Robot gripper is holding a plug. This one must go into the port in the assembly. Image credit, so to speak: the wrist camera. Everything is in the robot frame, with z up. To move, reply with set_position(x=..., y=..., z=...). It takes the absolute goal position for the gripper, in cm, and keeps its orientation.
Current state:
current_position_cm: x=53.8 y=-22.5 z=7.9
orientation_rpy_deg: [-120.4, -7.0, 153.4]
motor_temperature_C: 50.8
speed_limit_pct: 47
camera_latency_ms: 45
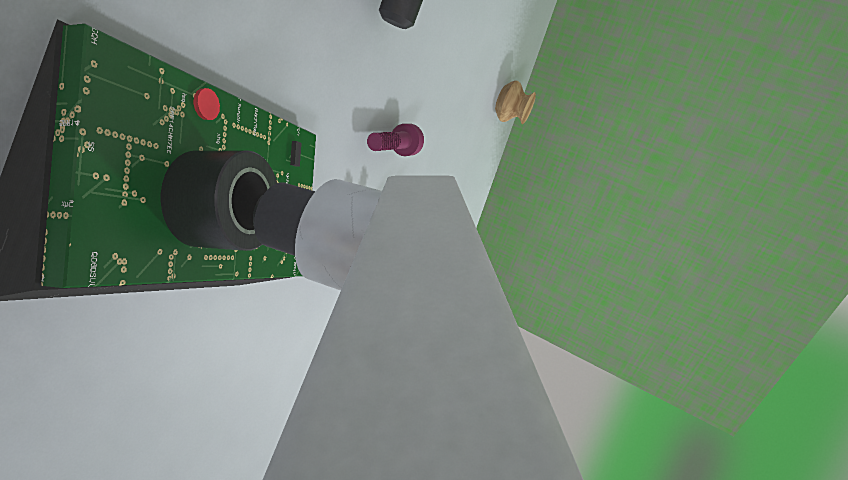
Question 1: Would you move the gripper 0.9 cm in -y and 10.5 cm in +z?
set_position(x=53.8, y=-23.4, z=18.4)
